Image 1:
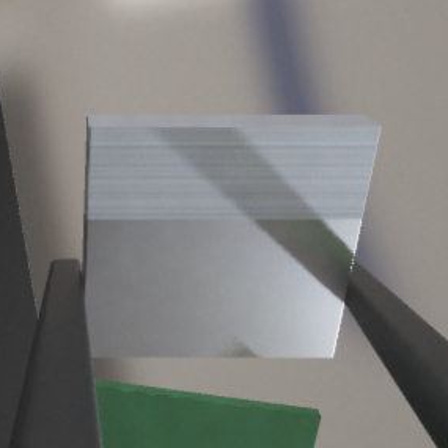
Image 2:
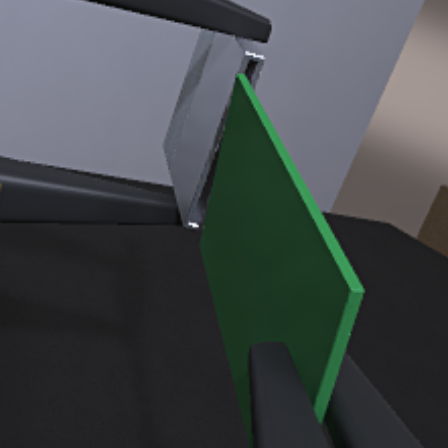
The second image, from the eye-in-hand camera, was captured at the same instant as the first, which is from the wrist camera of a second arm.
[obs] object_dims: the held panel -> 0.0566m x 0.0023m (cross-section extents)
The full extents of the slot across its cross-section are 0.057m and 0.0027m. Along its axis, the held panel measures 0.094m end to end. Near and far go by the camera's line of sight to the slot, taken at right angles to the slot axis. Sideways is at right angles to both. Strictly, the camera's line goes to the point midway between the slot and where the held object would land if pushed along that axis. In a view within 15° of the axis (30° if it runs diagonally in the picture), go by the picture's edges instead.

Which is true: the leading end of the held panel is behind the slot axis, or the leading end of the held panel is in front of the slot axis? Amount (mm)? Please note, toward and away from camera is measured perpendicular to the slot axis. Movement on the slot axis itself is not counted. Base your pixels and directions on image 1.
In front, 3 mm

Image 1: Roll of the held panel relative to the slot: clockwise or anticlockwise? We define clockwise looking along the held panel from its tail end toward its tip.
Anticlockwise

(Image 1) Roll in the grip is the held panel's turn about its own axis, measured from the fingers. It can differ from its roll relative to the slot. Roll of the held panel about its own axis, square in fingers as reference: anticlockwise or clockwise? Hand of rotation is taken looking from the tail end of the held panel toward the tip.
Clockwise

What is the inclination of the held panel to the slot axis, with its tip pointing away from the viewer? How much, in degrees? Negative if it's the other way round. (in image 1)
1

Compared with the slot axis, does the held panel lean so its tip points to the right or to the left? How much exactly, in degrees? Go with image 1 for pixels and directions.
Right, 1°
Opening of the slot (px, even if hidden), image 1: [203, 348]
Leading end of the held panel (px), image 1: [200, 396]
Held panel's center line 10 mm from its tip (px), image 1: [195, 426]
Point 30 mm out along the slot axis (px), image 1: [192, 438]
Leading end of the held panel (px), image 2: [220, 163]
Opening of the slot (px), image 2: [222, 146]
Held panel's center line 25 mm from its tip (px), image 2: [237, 209]
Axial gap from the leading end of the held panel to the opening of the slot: 12 mm
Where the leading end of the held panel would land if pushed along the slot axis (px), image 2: [213, 145]
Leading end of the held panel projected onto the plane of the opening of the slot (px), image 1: [205, 357]
